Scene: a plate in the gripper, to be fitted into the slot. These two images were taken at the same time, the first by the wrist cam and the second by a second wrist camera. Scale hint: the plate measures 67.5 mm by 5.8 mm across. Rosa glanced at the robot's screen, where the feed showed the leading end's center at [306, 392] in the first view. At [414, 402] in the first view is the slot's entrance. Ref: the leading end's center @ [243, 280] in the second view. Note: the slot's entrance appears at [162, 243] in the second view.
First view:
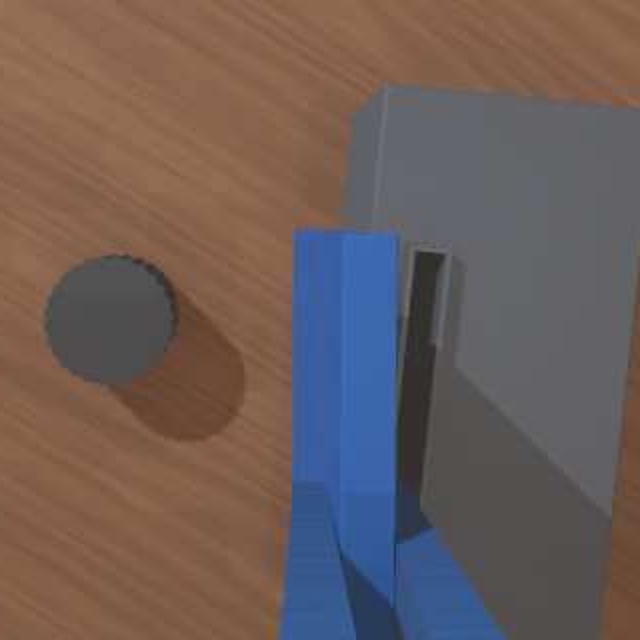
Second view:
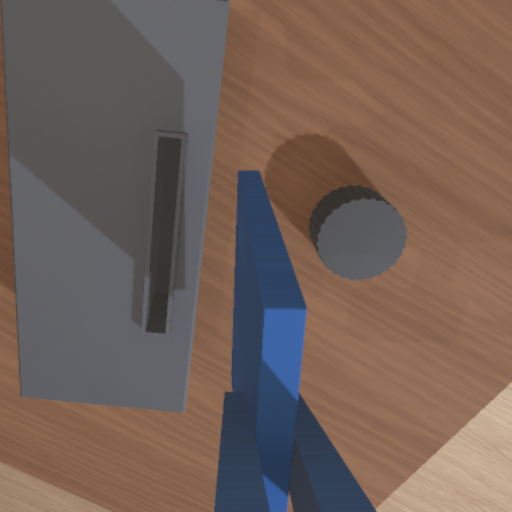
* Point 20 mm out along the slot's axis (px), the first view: [439, 428]
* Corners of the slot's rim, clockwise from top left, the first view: [415, 250], [446, 253], [414, 553], [384, 550]
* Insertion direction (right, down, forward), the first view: [-0.02, -0.03, 1.00]
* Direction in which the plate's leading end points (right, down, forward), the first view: [-0.02, -0.03, 1.00]
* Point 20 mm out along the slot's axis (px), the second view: [155, 270]
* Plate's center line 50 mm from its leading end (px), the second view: [258, 395]
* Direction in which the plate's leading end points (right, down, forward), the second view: [0.03, -0.37, 0.93]
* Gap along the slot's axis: 14 mm
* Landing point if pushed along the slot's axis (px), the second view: [241, 260]
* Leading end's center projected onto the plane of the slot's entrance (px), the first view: [301, 377]

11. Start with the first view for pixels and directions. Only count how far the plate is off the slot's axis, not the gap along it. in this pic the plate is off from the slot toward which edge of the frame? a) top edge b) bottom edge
a

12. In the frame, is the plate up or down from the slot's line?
It's up from the line in the frame.

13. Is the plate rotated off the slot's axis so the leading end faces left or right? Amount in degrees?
0°

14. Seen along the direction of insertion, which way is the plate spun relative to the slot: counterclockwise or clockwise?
It's spun counterclockwise.

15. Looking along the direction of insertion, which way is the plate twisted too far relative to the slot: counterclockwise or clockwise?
counterclockwise

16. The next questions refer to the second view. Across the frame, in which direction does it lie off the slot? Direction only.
right
